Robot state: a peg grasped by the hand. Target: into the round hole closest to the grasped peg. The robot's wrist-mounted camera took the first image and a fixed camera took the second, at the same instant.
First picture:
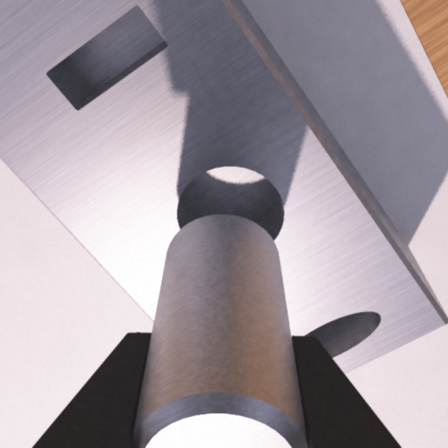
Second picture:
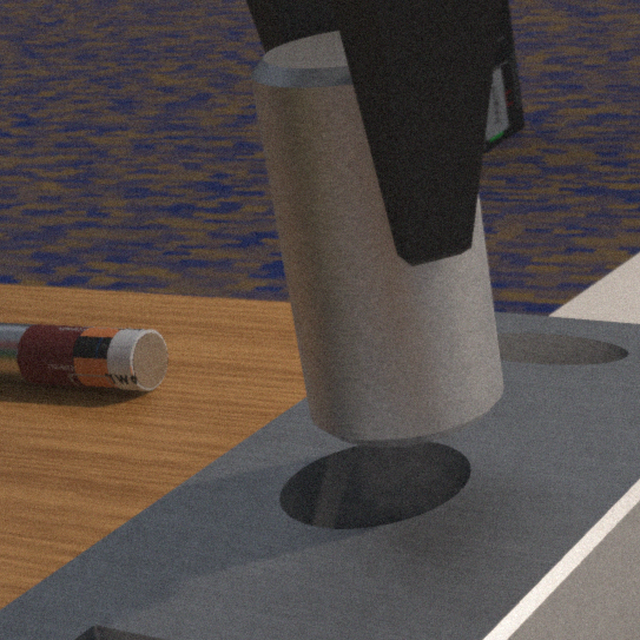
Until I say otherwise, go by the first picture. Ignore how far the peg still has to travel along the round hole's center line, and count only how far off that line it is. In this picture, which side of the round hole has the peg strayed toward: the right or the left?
It has strayed toward the left.

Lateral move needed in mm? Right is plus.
2.0 mm

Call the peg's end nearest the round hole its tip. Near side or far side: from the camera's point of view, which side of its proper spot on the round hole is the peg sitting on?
Far side

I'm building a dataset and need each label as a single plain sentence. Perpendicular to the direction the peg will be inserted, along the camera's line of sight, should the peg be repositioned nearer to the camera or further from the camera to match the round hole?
It should be repositioned nearer to the camera.
